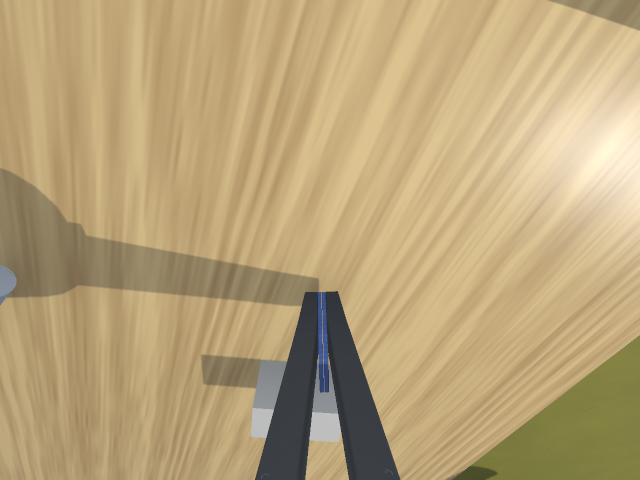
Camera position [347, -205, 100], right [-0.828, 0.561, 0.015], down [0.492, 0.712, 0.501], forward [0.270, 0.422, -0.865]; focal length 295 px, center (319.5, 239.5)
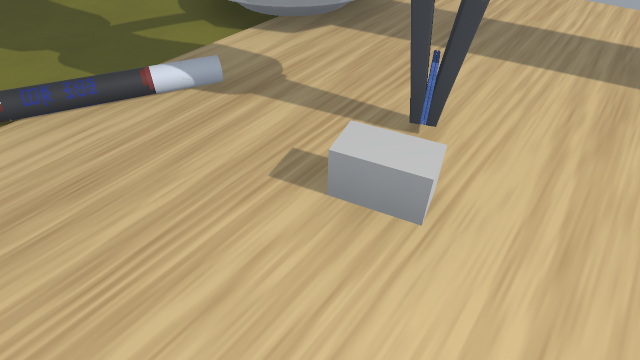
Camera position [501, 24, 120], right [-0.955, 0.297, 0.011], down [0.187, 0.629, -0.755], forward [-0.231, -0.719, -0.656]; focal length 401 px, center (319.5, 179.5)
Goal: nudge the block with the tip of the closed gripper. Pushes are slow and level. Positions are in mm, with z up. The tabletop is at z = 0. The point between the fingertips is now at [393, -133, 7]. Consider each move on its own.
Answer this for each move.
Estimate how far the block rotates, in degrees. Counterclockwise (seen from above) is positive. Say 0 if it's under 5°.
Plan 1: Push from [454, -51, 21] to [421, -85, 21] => 47
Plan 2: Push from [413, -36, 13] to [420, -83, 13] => 15
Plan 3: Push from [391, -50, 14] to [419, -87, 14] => 12
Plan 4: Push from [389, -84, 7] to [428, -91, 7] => 0
